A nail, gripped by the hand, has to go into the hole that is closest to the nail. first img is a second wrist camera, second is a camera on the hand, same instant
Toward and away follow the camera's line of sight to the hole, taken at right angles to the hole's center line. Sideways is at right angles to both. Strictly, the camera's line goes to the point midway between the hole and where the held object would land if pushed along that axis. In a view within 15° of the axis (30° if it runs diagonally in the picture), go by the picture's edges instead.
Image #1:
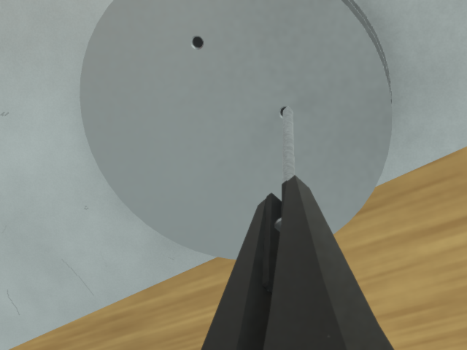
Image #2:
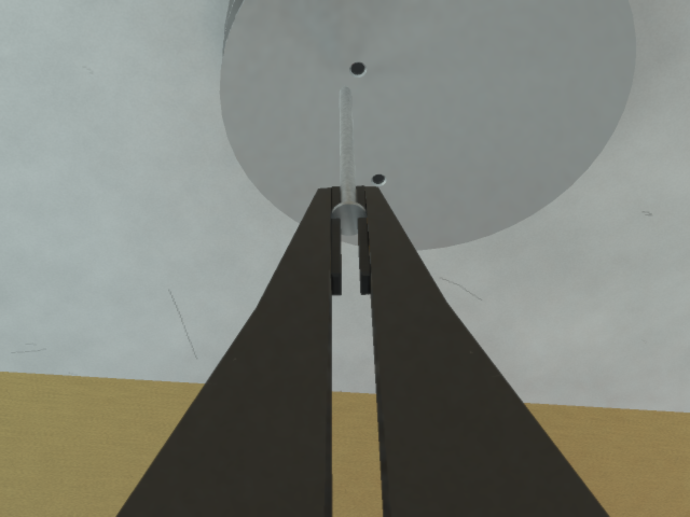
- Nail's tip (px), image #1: (287, 106)
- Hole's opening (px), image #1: (285, 112)
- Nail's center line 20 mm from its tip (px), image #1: (288, 131)
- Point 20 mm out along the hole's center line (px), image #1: (275, 131)
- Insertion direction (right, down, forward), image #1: [0.25, -0.41, 0.88]
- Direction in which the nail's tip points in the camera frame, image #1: [0.08, -0.51, 0.86]
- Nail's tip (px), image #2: (345, 86)
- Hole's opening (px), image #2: (358, 69)
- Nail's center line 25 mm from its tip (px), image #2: (346, 122)
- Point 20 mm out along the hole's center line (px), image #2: (363, 109)
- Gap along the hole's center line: 5.2 mm
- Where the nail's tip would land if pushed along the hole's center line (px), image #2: (344, 76)
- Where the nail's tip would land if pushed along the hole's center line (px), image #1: (290, 102)
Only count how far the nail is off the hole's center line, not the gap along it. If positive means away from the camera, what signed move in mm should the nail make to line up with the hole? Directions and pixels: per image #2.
-1.4 mm
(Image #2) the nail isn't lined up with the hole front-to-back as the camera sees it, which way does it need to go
forward, toward the camera
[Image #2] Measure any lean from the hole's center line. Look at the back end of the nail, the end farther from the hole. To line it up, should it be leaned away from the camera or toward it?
Away
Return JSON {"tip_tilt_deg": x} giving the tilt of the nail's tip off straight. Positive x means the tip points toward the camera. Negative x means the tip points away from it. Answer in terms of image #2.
{"tip_tilt_deg": -11}
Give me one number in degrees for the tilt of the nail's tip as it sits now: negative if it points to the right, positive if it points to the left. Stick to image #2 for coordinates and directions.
-2°
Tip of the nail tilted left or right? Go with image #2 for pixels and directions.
Right
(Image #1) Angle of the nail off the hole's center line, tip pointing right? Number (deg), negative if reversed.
-11
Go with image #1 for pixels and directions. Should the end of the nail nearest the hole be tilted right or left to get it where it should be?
right
